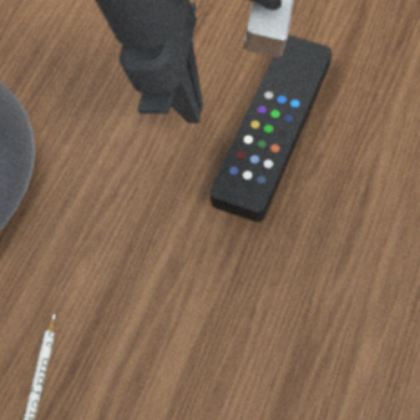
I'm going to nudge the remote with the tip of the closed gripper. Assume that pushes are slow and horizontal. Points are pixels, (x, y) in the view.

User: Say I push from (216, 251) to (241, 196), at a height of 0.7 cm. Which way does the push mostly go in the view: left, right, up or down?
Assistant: up

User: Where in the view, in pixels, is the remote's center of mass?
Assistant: (273, 123)

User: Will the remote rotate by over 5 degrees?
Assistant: No.
